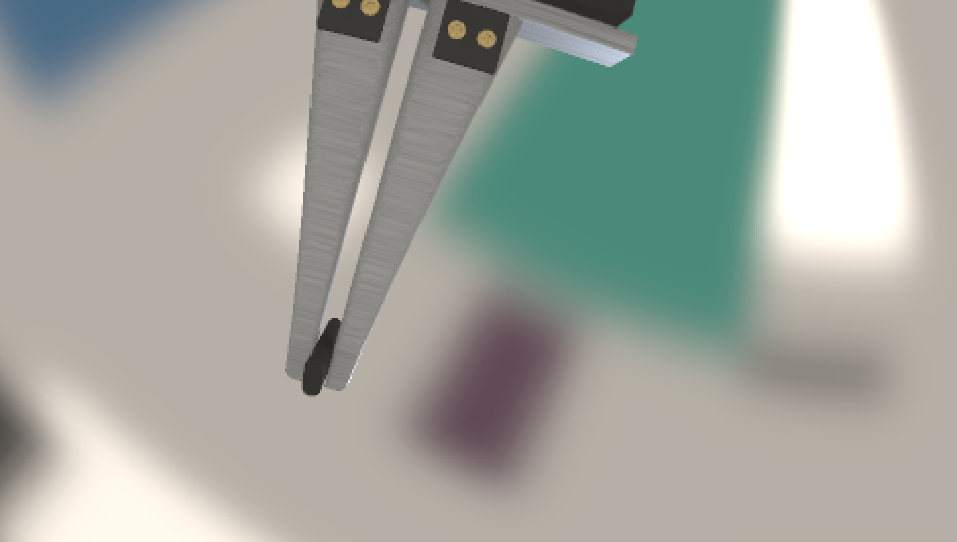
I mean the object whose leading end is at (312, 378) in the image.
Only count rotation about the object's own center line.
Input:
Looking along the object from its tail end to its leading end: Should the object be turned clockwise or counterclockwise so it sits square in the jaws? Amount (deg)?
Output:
counterclockwise, 7°
